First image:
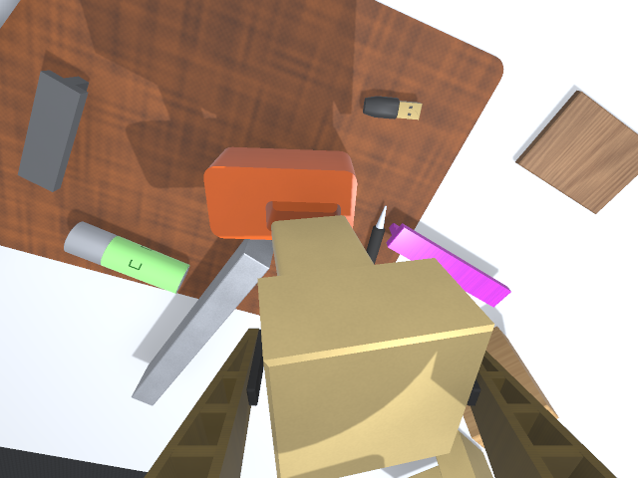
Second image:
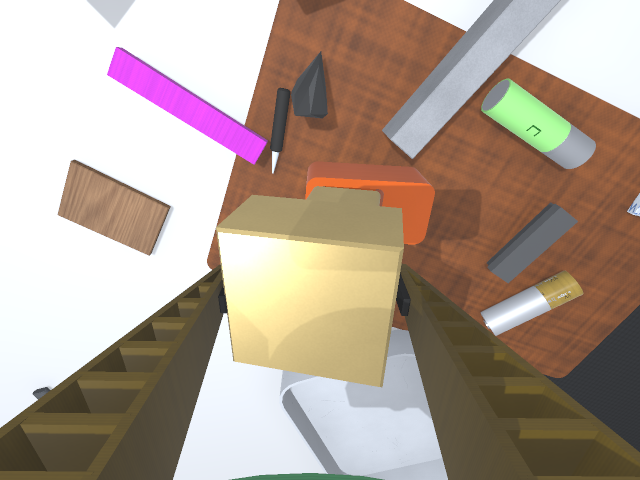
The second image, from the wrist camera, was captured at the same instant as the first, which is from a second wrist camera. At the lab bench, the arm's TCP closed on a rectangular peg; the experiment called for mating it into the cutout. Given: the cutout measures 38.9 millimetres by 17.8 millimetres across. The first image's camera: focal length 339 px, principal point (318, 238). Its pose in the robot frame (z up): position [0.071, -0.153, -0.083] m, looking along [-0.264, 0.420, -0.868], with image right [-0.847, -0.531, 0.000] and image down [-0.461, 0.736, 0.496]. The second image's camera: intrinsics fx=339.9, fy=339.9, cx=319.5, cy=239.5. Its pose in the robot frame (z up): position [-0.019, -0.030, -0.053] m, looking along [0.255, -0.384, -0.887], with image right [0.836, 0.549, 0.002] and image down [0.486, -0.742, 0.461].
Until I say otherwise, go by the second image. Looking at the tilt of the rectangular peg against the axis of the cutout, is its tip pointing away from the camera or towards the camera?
away

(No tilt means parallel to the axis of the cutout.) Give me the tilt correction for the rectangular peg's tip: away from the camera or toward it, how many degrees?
Toward the camera, 3°

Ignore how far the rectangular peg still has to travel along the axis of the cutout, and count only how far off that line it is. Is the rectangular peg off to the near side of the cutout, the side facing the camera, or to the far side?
near

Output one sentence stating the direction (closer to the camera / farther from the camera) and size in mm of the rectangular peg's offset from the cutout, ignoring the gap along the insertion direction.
The rectangular peg is 4.2 mm closer to the camera.

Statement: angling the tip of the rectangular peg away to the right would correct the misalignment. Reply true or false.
false

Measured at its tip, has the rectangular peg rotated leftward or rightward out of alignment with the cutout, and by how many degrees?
Rightward, 11°

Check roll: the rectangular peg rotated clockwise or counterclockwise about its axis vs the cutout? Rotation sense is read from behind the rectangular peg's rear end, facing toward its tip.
counterclockwise

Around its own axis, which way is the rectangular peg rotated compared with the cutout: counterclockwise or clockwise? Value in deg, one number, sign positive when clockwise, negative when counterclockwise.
-2
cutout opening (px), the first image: (303, 217)
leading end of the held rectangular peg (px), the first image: (309, 233)
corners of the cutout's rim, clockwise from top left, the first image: (265, 200), (341, 203), (339, 233), (266, 231)
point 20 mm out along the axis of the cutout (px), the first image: (301, 236)
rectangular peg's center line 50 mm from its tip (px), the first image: (332, 295)
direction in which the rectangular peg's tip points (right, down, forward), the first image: [-0.20, -0.49, 0.85]
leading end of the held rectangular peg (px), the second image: (345, 202)
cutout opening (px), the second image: (350, 201)
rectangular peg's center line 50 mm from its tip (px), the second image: (331, 242)
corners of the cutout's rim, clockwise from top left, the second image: (318, 185), (384, 189), (380, 217), (316, 213)
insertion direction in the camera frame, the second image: [0.00, -0.46, 0.89]
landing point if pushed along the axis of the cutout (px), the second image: (344, 196)
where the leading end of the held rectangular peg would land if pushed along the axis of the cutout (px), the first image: (310, 223)

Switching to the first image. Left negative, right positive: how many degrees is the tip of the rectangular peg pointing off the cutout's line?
-11°

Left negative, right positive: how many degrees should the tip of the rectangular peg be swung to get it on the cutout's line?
11°
